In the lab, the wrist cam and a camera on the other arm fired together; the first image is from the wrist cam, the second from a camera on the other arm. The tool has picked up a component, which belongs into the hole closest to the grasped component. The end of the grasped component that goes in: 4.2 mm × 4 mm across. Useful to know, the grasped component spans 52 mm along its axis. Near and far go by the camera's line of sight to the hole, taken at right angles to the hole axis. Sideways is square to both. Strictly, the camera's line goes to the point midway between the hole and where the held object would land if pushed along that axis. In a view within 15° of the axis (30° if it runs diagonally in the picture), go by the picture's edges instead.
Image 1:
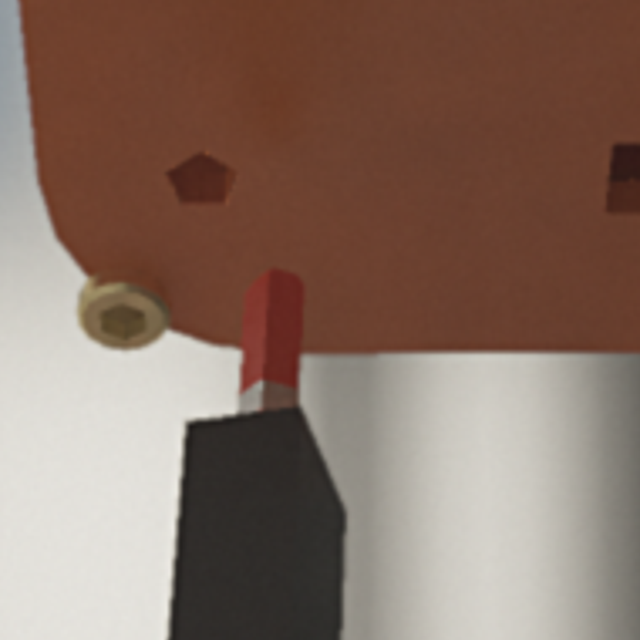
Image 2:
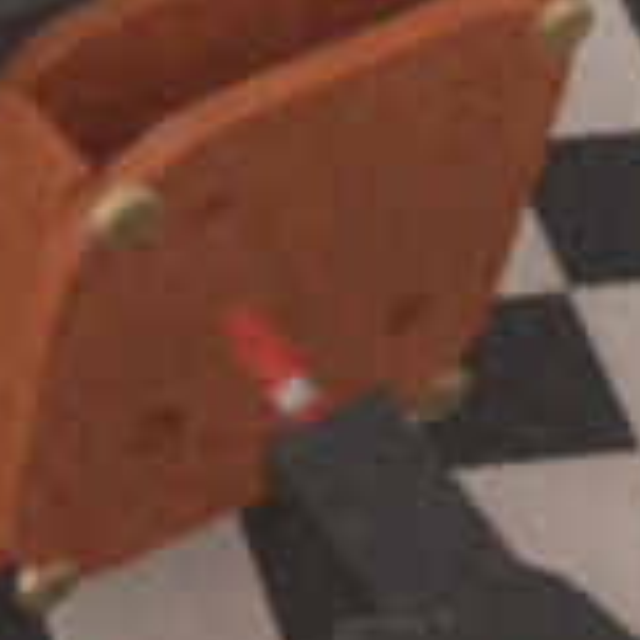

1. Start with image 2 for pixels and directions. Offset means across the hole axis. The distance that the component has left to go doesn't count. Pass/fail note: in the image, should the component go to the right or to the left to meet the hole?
To the right
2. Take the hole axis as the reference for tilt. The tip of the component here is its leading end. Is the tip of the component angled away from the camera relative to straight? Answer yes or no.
yes
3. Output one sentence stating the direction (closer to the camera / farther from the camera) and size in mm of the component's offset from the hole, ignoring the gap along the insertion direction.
The component is 3.0 mm farther from the camera.
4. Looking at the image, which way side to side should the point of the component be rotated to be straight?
Left
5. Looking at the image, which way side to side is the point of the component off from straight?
Right
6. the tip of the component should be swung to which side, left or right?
left
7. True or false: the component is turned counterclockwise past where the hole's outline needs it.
True
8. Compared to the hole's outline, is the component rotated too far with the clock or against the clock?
against
